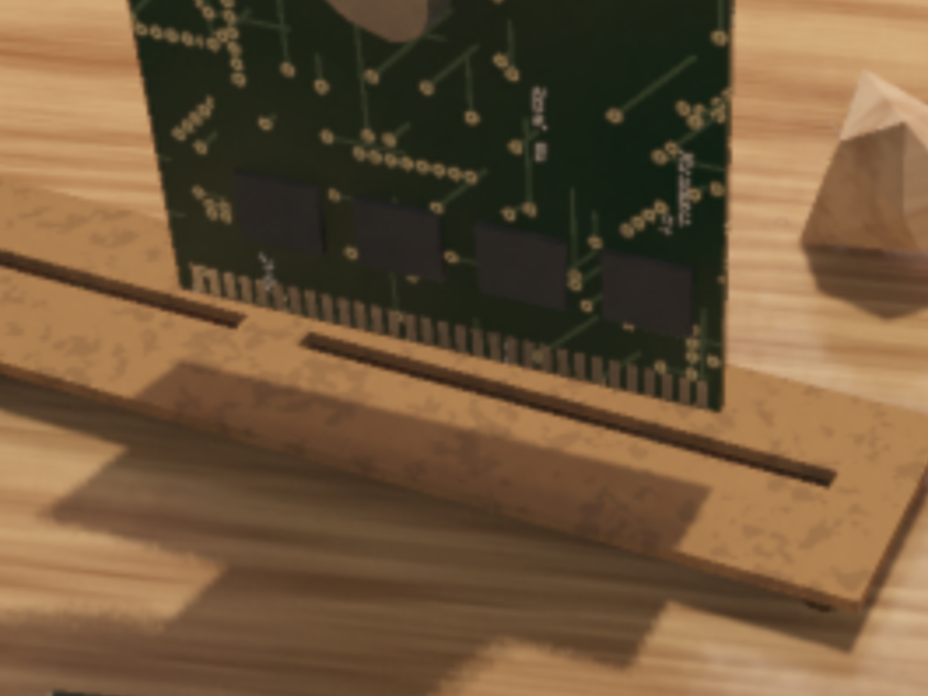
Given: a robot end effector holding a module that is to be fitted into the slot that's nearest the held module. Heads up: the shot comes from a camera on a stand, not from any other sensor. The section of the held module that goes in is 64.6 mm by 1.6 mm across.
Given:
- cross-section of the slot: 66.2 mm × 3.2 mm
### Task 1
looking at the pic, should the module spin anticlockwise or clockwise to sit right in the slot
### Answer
clockwise
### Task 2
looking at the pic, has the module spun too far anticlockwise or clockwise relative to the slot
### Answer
anticlockwise
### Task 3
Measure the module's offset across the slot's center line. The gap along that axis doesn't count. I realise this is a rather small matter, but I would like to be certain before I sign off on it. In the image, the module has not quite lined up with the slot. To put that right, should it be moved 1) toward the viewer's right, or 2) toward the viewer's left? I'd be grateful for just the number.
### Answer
1
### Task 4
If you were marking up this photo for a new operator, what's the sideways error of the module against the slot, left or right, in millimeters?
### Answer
Left, 12.3 mm
